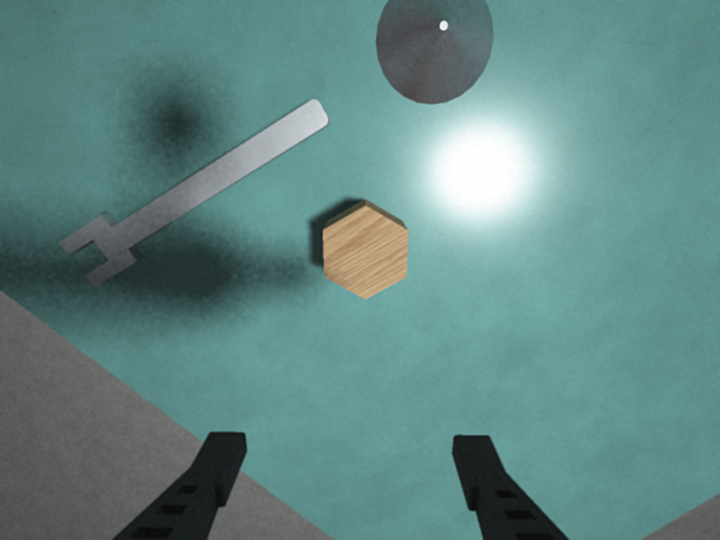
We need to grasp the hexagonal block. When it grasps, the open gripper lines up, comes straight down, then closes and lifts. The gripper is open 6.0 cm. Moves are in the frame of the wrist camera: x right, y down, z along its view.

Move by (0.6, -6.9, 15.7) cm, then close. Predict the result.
It's held firmly, and lifts cleanly.
